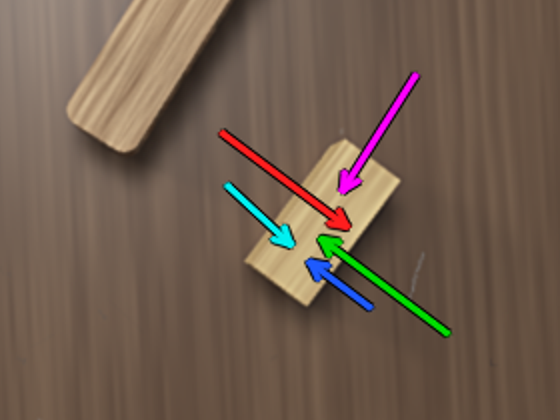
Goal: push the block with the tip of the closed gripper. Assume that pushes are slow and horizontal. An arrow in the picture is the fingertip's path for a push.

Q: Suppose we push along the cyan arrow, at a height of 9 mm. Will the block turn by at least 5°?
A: Yes.
